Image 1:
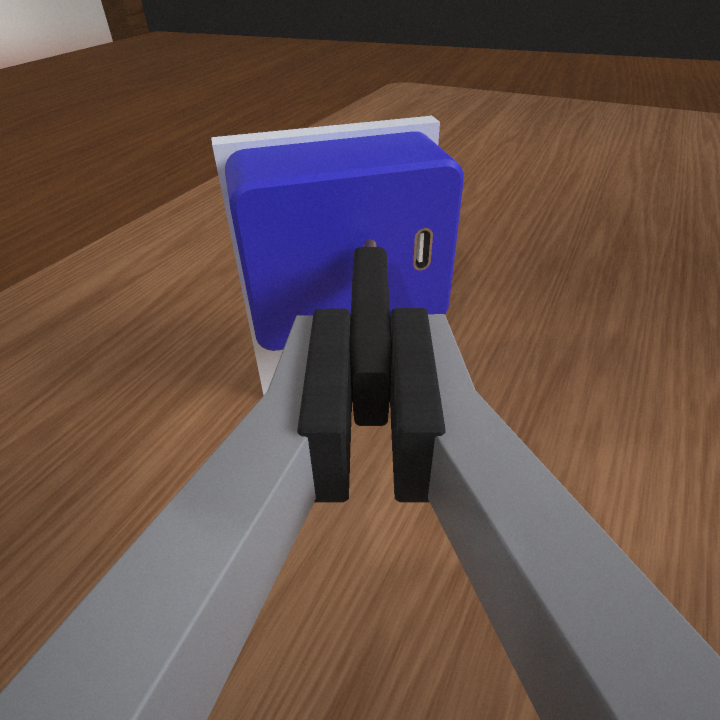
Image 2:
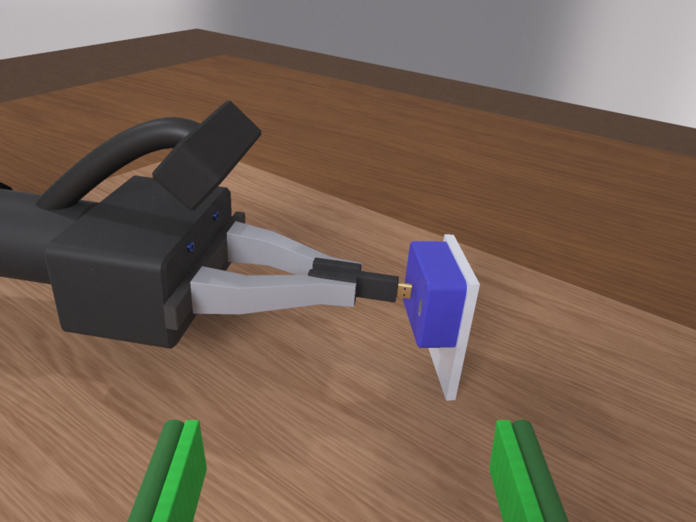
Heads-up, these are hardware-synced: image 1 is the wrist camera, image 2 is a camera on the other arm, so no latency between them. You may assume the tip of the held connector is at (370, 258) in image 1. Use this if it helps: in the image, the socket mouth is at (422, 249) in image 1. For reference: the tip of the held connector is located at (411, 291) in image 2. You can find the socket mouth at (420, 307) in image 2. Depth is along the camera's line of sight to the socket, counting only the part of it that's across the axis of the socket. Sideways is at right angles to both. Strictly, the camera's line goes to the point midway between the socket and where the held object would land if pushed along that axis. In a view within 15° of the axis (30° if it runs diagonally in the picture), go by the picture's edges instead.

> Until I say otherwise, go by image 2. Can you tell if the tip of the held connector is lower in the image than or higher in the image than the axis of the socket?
higher
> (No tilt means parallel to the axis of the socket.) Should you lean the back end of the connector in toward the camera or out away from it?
toward
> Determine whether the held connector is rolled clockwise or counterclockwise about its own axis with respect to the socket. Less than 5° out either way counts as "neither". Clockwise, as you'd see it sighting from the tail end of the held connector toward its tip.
neither
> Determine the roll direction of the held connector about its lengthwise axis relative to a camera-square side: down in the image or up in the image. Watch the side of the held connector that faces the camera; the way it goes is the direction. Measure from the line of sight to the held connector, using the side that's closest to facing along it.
down
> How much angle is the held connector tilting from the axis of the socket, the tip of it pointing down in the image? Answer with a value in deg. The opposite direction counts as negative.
9
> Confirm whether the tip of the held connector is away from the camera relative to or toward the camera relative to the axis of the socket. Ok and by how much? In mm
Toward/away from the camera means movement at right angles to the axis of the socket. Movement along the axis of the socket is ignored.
away, 9.1 mm
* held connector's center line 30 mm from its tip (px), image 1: (370, 357)
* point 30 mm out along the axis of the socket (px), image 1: (485, 336)
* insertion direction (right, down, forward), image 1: [-0.25, -0.63, 0.73]
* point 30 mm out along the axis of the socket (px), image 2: (357, 307)
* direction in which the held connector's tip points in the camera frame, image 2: [0.98, 0.14, -0.11]
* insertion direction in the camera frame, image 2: [0.99, 0.01, 0.12]
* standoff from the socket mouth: 2.1 mm
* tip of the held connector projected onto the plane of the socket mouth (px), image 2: (415, 291)
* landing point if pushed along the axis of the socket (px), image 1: (367, 253)
